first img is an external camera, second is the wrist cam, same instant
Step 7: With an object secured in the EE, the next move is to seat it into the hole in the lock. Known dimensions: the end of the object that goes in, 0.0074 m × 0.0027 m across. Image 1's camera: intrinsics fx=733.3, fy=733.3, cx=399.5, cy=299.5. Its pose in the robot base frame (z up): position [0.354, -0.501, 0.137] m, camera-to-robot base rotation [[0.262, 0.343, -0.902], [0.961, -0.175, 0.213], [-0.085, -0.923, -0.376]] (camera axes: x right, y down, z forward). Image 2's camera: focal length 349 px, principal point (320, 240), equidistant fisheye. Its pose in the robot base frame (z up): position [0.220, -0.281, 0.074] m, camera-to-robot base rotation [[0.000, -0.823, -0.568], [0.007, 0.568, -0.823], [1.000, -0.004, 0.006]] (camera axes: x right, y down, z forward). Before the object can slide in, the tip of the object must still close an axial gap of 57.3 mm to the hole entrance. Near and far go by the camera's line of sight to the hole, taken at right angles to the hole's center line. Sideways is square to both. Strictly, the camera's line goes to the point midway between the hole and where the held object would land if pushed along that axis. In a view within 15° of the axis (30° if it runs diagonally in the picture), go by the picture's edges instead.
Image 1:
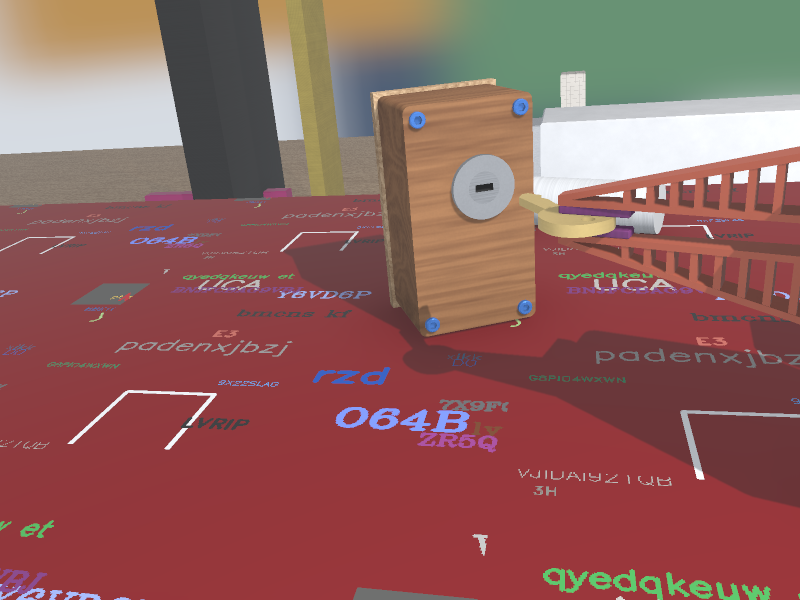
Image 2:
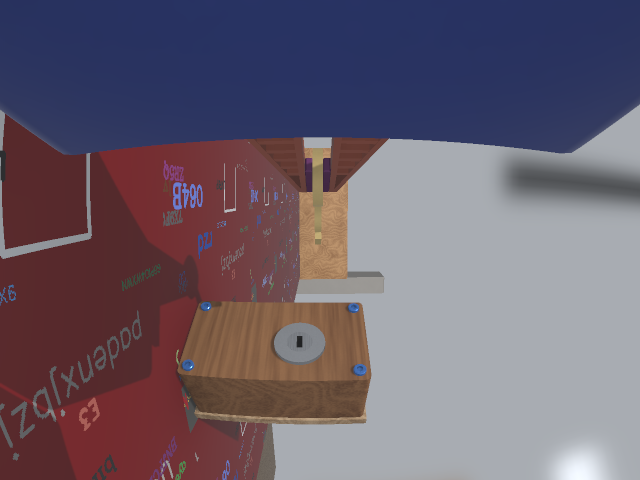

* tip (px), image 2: (318, 242)
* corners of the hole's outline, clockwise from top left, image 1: (475, 185), (493, 182), (493, 189), (475, 192)
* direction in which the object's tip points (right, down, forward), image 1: [-0.32, -0.33, 0.89]

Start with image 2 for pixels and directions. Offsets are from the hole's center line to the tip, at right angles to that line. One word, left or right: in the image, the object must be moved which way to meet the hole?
left

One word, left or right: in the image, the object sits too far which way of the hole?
right
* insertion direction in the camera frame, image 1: [-0.26, -0.34, 0.90]
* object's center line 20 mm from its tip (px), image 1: (555, 211)
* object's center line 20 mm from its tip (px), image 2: (317, 203)
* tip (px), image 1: (525, 197)
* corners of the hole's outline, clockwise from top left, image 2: (297, 335), (302, 335), (302, 347), (296, 347)
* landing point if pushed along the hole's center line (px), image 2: (318, 330)

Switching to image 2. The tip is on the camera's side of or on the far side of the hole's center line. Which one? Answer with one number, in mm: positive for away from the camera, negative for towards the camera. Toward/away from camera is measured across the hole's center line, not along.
7.2

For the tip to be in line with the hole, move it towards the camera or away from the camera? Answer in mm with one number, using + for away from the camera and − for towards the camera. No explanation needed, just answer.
-7.2
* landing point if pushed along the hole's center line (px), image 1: (465, 166)
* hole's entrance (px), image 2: (299, 341)

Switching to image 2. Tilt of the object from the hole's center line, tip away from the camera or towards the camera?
away

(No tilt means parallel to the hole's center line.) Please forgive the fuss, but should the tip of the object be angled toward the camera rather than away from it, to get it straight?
Yes

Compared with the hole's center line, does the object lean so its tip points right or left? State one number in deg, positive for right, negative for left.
0.2
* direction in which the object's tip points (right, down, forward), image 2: [0.00, 0.79, 0.62]
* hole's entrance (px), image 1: (484, 187)
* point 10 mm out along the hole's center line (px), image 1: (493, 192)
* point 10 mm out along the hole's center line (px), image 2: (298, 329)
